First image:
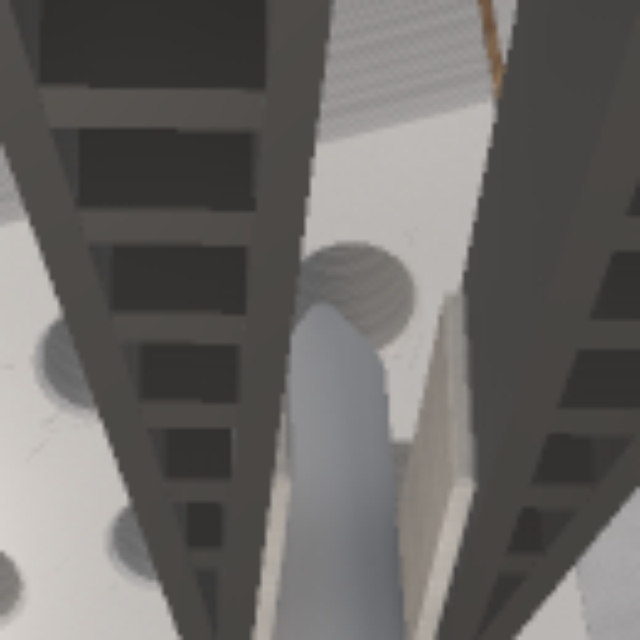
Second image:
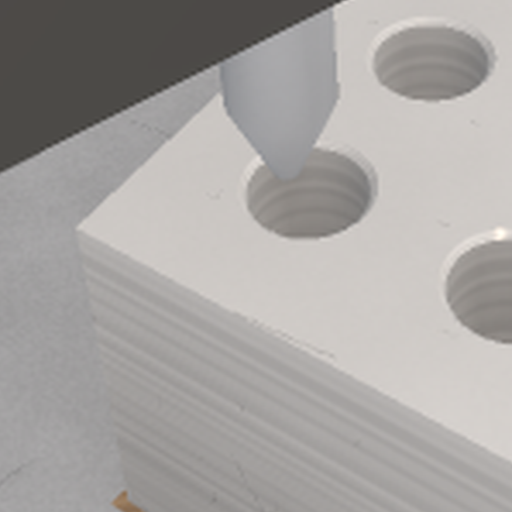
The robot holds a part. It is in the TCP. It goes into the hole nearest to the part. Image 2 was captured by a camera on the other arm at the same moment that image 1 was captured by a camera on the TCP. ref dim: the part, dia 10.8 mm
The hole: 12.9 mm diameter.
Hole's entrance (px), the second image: (307, 186)
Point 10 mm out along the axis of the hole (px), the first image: (352, 373)
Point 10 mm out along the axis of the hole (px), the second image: (302, 114)
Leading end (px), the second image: (286, 169)

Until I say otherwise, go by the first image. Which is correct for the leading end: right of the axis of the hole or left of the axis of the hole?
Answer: Left

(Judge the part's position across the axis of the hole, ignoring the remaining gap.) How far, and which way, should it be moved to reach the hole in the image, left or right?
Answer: 2.4 mm right
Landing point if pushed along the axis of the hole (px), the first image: (318, 265)

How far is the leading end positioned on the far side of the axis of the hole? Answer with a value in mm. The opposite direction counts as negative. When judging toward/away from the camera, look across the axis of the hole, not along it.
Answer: -4.9

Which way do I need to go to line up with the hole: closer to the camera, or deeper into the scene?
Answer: Deeper into the scene.
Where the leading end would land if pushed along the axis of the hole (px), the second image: (291, 225)
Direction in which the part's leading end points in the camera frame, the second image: [0.07, 0.81, 0.59]
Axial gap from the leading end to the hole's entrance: 7.6 mm
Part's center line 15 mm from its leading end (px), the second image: (276, 53)
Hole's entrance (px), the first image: (347, 307)
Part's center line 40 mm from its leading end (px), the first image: (336, 621)
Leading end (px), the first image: (321, 315)

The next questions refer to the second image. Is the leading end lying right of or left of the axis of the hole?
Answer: Left

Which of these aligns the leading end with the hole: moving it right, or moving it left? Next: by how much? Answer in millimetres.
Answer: Right, 1.9 mm
